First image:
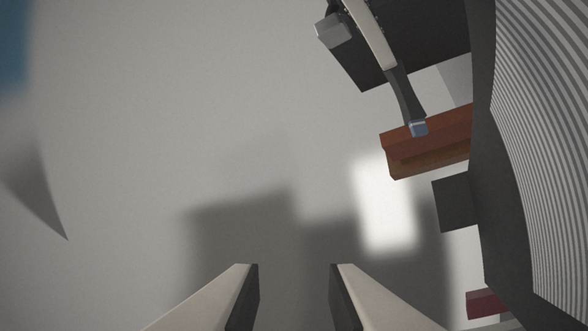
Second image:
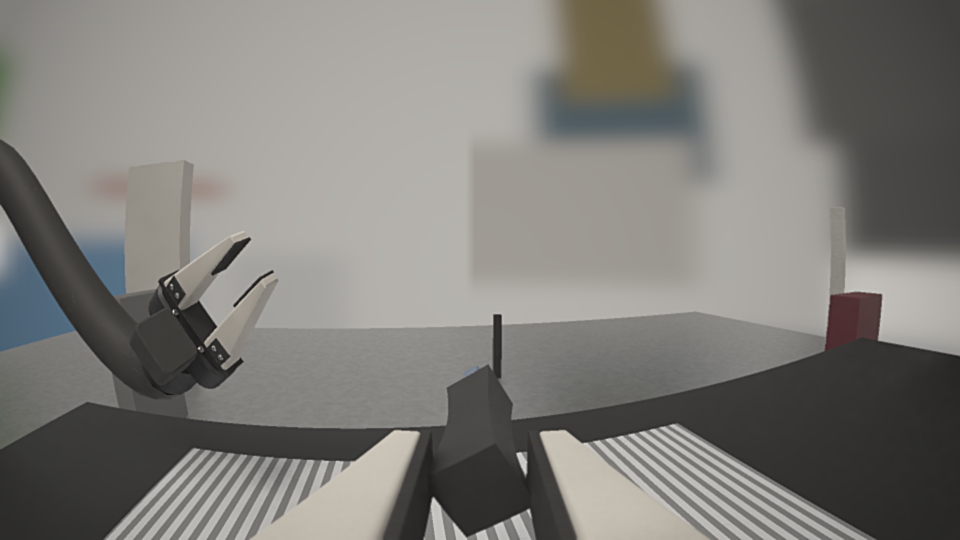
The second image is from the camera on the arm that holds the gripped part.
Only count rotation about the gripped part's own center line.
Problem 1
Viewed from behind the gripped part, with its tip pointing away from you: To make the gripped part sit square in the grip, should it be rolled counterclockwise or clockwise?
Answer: Clockwise

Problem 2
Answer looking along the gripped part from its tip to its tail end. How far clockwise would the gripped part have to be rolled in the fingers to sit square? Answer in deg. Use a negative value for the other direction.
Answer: -31

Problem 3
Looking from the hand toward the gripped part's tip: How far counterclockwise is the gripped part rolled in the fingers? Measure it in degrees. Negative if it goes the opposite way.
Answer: 31

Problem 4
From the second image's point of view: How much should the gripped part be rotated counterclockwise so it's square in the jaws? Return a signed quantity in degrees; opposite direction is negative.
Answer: -31
